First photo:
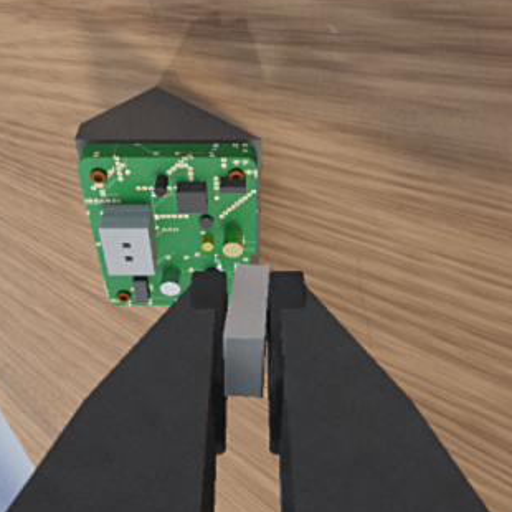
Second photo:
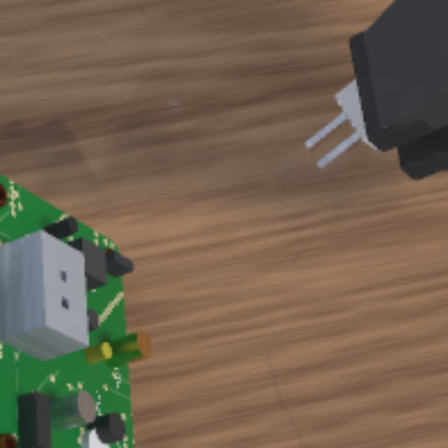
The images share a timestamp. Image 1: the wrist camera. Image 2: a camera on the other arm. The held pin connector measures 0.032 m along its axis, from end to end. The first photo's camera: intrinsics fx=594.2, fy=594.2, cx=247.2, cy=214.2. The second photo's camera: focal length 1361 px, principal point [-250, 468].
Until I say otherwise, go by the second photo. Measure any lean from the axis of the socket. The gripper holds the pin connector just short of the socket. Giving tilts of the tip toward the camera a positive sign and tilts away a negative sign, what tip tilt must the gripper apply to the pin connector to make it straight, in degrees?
-7°
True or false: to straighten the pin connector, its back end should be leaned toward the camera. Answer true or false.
true
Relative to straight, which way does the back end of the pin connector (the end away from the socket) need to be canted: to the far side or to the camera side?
Camera side
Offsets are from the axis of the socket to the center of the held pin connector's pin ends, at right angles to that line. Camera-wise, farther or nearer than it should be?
Farther
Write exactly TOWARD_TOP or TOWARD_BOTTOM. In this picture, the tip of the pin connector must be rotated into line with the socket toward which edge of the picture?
TOWARD_TOP
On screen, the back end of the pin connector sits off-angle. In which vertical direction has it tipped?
Up
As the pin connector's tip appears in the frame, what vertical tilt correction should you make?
Tip tilted up
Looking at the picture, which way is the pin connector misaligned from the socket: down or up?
Up
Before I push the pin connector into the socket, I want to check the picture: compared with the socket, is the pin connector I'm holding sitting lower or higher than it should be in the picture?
higher
